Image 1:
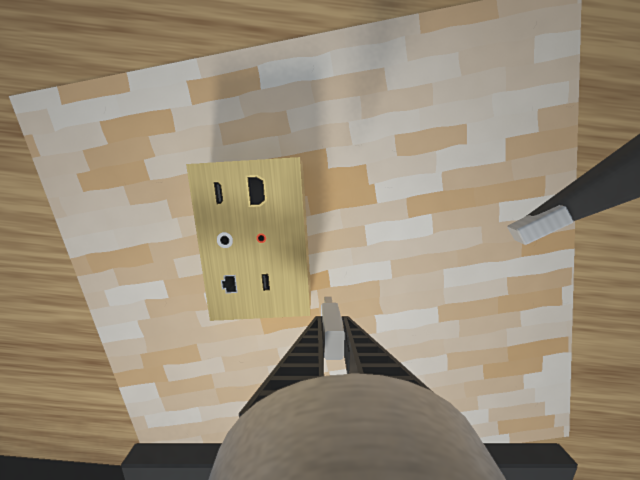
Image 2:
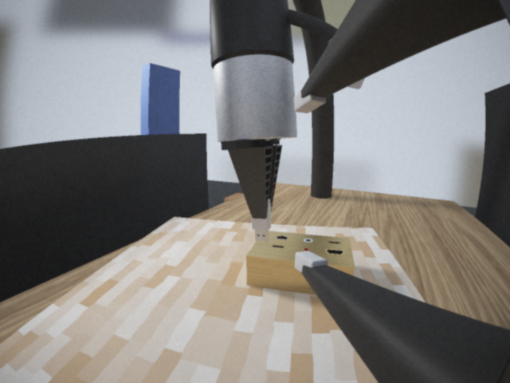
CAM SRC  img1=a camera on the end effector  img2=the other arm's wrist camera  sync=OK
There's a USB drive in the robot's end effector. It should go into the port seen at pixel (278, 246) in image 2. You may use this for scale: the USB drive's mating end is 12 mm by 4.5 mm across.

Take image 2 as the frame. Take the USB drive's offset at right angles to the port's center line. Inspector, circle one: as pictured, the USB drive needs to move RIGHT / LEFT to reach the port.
Right
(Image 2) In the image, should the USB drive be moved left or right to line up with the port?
Right
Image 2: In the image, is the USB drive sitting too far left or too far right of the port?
Left
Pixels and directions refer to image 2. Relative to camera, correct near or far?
Far
